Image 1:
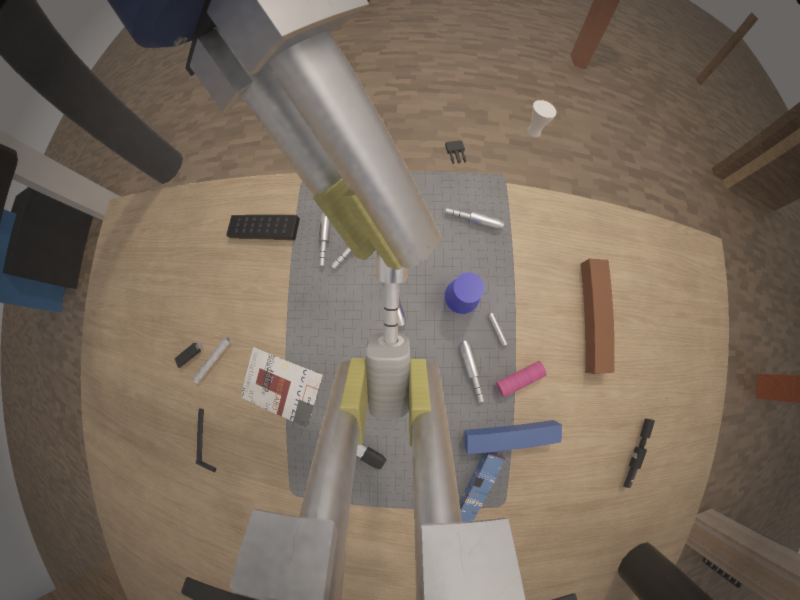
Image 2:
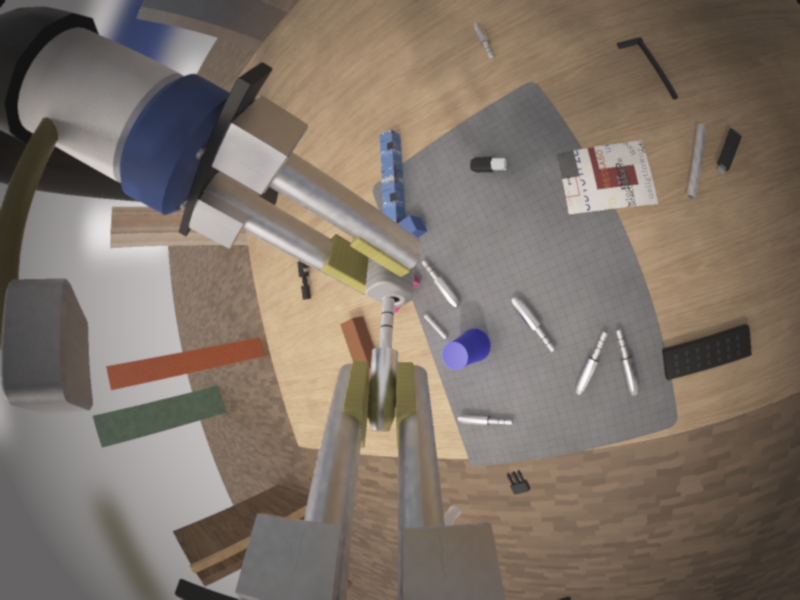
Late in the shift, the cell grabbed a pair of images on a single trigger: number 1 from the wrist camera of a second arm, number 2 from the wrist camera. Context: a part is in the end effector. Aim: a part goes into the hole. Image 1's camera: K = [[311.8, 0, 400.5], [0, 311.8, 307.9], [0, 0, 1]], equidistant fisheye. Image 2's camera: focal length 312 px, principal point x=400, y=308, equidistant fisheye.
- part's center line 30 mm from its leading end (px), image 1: x=392, y=278
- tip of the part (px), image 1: x=390, y=341

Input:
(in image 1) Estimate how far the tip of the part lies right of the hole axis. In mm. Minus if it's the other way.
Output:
-0.3
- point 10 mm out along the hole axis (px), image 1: x=391, y=320

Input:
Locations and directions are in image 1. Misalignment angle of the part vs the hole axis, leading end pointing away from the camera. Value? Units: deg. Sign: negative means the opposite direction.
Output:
0
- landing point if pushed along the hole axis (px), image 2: x=388, y=297
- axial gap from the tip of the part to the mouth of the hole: 1.2 mm
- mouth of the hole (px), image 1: x=391, y=340
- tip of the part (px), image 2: x=388, y=299
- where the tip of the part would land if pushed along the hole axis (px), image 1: x=390, y=344
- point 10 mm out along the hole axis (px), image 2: x=393, y=315

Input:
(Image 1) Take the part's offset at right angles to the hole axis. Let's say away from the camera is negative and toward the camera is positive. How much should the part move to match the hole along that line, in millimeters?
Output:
-3.5 mm

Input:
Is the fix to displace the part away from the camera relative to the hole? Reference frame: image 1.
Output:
Yes
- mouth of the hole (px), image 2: x=393, y=299
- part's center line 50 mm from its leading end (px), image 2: x=382, y=391

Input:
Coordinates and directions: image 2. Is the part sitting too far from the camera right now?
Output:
No

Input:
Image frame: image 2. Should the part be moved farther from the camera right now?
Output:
Yes
